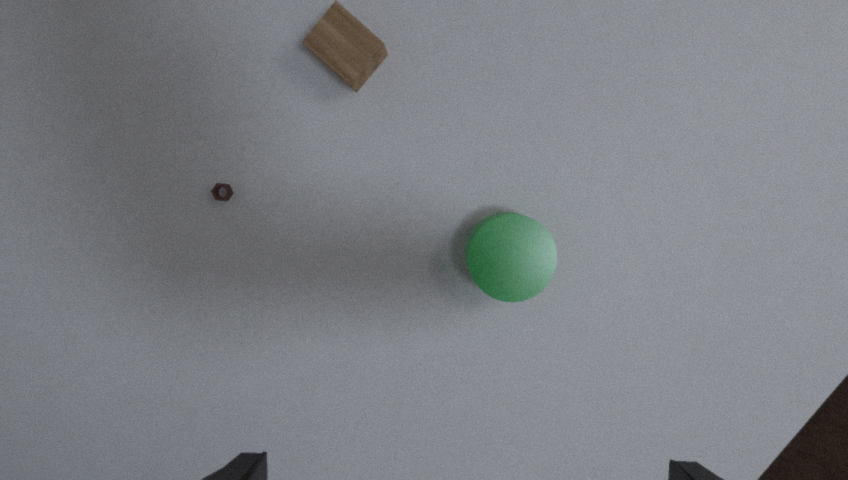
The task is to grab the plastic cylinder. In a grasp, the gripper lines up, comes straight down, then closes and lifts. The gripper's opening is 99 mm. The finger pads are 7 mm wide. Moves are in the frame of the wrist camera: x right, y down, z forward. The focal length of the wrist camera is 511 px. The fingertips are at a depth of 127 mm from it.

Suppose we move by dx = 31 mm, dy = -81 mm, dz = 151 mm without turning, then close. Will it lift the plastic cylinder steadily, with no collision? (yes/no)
no
